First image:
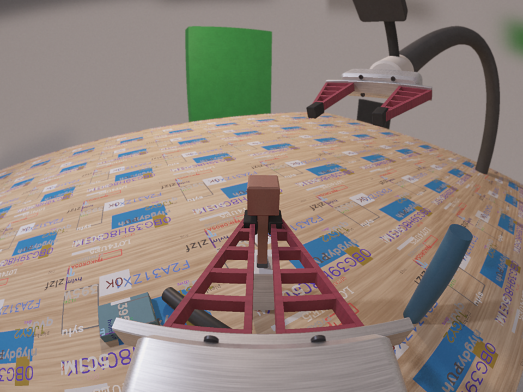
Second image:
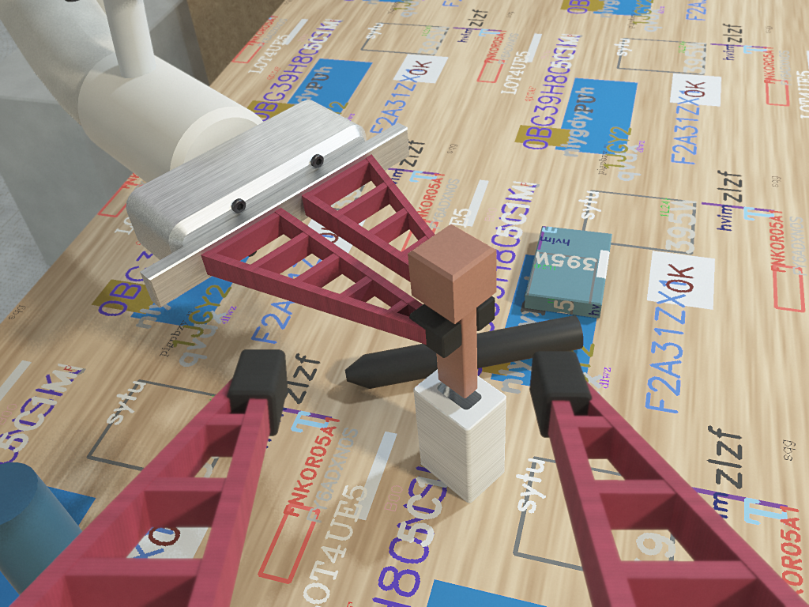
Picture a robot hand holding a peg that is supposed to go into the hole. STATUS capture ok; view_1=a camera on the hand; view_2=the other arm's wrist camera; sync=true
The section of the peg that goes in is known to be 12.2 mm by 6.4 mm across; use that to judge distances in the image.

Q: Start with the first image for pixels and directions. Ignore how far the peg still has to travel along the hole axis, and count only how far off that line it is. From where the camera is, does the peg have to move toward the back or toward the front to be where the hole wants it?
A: back

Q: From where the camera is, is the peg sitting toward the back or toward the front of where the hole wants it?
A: front

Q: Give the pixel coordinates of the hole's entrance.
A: (262, 260)

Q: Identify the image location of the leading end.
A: (262, 258)

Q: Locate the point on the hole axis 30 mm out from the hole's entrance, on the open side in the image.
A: (262, 225)

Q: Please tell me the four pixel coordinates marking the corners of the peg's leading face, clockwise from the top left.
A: (258, 253), (265, 253), (265, 263), (258, 263)

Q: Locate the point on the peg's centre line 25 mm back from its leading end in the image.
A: (262, 228)

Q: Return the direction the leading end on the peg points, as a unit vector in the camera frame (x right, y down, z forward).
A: [-0.01, 0.88, 0.47]

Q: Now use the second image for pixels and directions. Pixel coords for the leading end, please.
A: (457, 384)

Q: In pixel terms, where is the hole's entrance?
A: (459, 392)

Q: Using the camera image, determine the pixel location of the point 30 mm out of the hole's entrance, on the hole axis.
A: (456, 328)

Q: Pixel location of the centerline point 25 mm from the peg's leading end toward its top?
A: (455, 331)

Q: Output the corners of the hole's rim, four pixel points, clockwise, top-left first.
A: (435, 388), (452, 374), (483, 396), (466, 411)

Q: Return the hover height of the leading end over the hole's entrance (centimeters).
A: 0.31

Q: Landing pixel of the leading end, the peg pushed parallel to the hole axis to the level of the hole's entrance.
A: (458, 391)

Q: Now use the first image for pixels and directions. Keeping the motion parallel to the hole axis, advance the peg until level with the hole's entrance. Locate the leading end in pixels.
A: (262, 261)
